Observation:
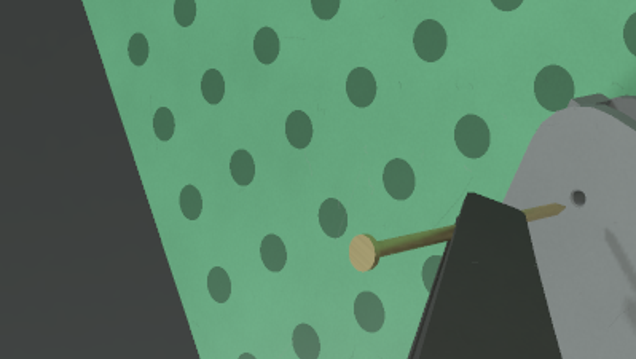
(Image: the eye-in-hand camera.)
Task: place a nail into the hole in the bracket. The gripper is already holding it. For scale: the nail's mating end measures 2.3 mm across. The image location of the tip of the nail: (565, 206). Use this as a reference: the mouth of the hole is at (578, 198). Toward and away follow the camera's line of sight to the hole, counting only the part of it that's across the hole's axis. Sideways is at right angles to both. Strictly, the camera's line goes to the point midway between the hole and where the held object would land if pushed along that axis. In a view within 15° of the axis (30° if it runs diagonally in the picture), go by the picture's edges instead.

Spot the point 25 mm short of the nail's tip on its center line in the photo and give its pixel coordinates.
(485, 224)
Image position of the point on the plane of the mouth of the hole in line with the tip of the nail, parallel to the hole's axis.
(588, 197)
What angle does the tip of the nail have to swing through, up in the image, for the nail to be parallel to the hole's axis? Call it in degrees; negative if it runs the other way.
+5
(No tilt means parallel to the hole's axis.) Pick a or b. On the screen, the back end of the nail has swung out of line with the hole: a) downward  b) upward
b
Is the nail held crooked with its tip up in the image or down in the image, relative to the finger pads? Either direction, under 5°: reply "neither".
neither
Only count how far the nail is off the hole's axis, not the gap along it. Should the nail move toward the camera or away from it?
away
